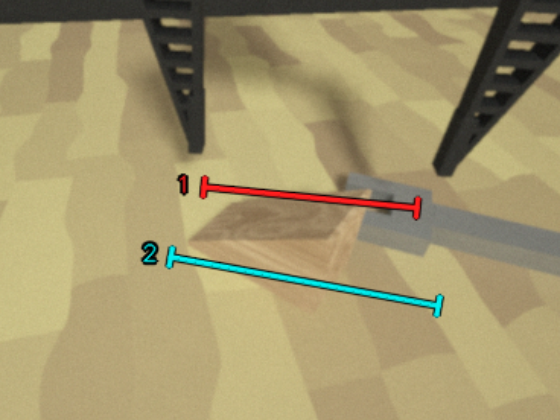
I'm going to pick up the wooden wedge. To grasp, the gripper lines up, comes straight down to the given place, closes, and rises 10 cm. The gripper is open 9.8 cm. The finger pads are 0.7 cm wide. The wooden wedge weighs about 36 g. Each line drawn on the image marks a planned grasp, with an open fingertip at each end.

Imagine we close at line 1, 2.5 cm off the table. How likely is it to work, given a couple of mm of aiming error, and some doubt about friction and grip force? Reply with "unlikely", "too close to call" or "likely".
unlikely
